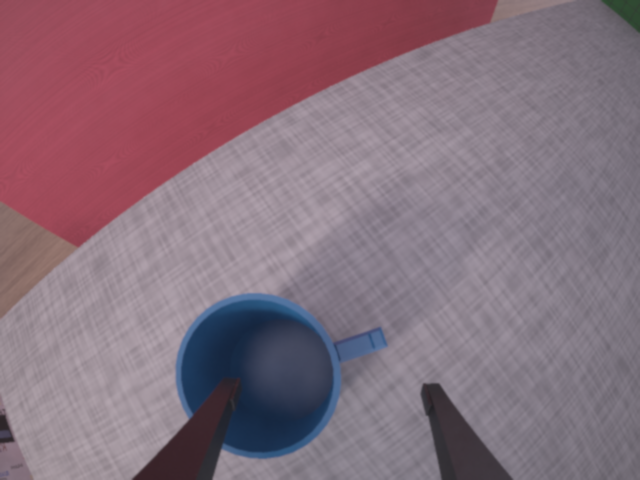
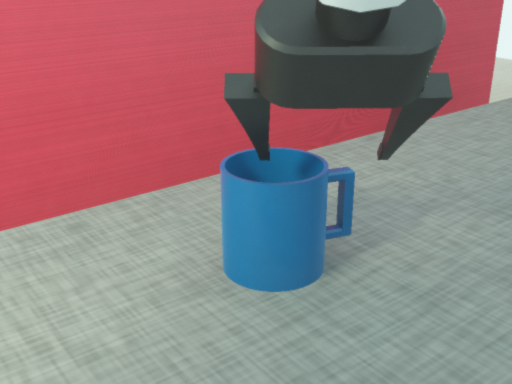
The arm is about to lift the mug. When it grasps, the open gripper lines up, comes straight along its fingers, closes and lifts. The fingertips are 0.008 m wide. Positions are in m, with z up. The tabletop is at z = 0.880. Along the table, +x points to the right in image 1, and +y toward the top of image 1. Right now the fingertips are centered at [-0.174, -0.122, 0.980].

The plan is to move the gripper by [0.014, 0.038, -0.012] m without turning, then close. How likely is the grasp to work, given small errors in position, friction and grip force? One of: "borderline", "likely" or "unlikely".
borderline

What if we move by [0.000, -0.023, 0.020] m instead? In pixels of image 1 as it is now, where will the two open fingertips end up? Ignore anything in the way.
[228, 437] and [432, 443]

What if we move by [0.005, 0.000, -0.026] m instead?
[261, 380] and [417, 383]
